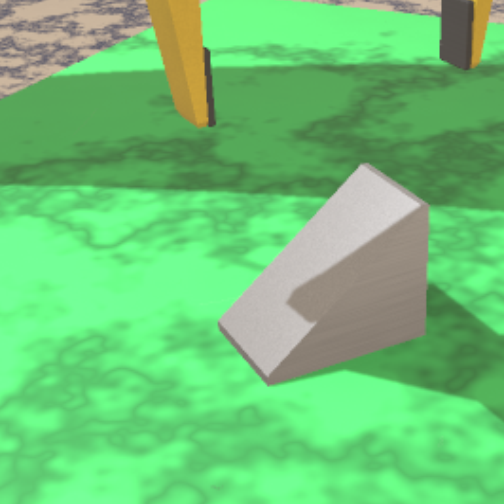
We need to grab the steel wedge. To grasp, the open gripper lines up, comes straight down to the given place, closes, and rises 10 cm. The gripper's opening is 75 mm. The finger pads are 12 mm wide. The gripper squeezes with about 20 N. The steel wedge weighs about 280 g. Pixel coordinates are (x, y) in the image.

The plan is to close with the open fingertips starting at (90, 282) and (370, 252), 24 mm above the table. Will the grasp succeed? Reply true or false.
false
